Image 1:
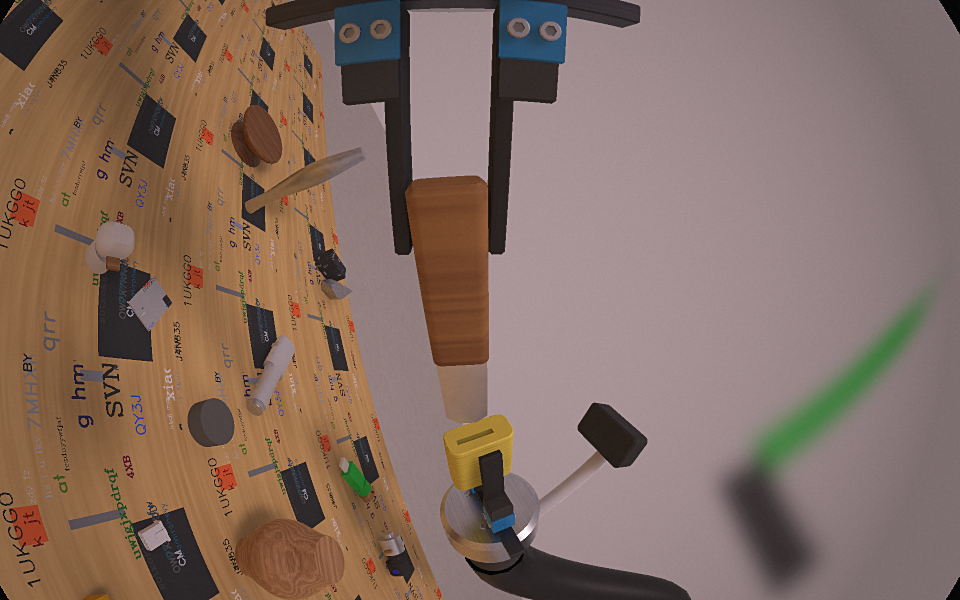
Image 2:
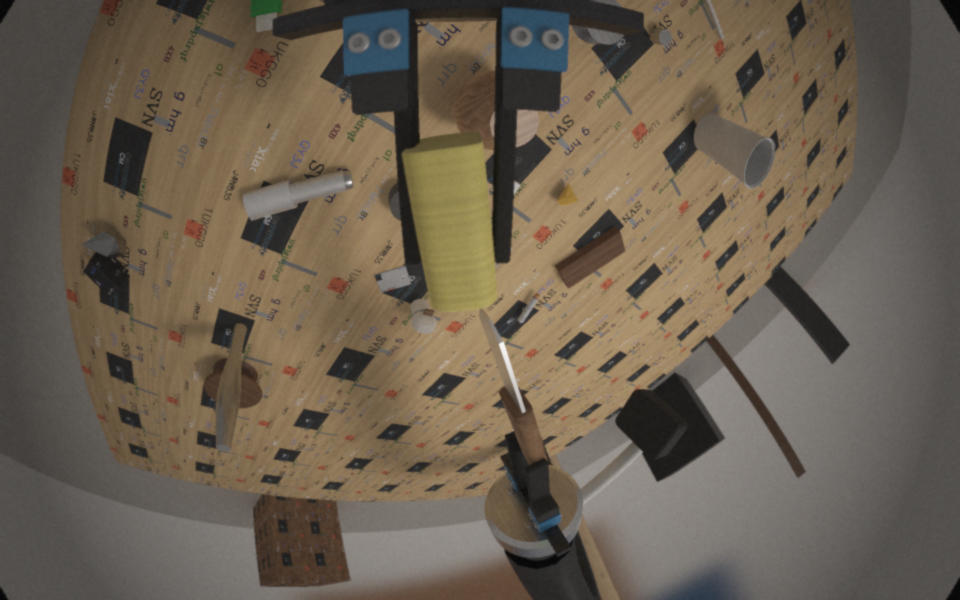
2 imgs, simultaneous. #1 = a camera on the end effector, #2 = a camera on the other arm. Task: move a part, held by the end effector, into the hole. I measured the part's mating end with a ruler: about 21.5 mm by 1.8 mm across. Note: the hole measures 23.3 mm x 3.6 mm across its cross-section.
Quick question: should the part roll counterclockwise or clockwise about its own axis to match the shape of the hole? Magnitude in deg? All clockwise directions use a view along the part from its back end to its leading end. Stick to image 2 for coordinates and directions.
Counterclockwise, 20 deg
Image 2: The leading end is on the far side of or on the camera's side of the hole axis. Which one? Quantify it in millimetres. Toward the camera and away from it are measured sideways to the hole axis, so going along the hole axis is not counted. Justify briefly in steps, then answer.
Image 2: leading end at x=485, y=313, hole at x=468, y=272
Image 1: leading end at x=467, y=422, hole at x=475, y=436
Let g be the gap along the axis, d the offset away from image 2's camera, and s the offset to the right in image 2
s ≈ 4.2 mm
In image 2 it looks 16.6 mm out along the axis: 0.88 g - 0.47 d + 0.01 s = 16.6
In image 1 it looks -3.5 mm across the axis (right is positive): -0.96 d + 0.28 s = -3.5
Solving: g = 21.4 mm, d = 4.9 mm
Final answer: Far side, 4.9 mm
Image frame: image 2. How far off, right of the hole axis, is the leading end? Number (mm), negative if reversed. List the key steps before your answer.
Leading end at x=485, y=313, hole at x=468, y=272
Gap along the axis ≈ 21.3 mm
Pushed straight in, it lands at x=479, y=265
Its miss has a component of 12.0 px right
Scale that way ≈ 2.83 px/mm
Offset = 12.0 / 2.83 = 4.2 mm
Final answer: 4.2
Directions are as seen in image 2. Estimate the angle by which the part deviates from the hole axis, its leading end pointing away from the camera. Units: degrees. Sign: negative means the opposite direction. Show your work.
Leading end at x=485, y=313
50 mm back along its center line: x=511, y=390
If it were straight, that would be at x=494, y=397
The difference has a component of 3.8 px away from the camera
At about 1.53 px/mm, that's 3.8 / 1.53 = 2.5 mm
Its back end leans asin(2.5 / 50) = 3° that way, so its leading end points towards the camera
Final answer: -3
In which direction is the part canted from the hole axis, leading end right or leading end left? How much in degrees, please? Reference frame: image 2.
Left, 10 deg
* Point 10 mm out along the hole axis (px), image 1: x=474, y=426
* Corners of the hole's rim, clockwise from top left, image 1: x=455, y=440, x=491, y=428, x=494, y=432, x=458, y=445
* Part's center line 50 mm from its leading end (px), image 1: x=462, y=367
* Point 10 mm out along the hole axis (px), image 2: x=471, y=297
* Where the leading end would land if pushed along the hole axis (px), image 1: x=469, y=444
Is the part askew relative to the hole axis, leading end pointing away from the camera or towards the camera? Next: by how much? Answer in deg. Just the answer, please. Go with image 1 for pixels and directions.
Away, 11 deg
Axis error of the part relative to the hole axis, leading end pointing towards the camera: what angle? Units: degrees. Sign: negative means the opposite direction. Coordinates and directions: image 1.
-11
